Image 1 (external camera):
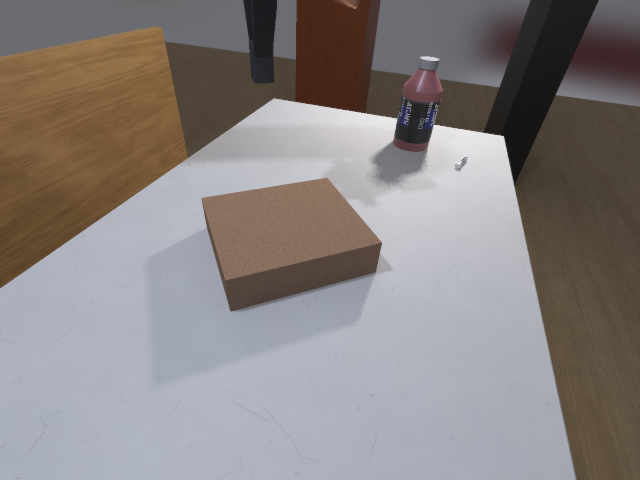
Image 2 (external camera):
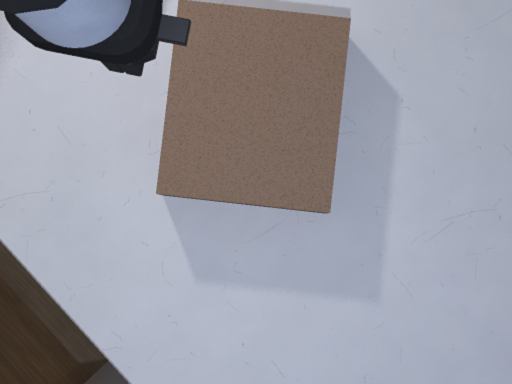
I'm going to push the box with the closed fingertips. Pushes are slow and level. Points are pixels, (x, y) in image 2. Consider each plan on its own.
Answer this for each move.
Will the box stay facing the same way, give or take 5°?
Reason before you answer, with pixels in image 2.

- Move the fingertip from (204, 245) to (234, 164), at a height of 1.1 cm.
Center of mass: (254, 109)
Looking along the push, its line passes 0.1 cm right of the center of mass.
That leaves almost no lever to turn it.
Answer: Yes

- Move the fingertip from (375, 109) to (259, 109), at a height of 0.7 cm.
Center of mass: (254, 109)
Looking along the push, its line passes 0.2 cm right of the center of mass.
That leaves almost no lever to turn it.
Answer: Yes

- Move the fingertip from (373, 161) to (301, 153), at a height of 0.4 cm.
Center of mass: (254, 109)
Looking along the push, its line passes 3.0 cm left of the center of mass.
Pushing on the left turns it clockwise.
Answer: No

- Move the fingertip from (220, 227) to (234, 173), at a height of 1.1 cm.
Center of mass: (254, 109)
Looking along the push, its line passes 0.3 cm left of the center of mass.
That leaves almost no lever to turn it.
Answer: Yes

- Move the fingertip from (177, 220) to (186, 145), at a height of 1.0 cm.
Center of mass: (254, 109)
Looking along the push, its line passes 5.3 cm left of the center of mass.
Pushing on the left turns it clockwise.
Answer: No
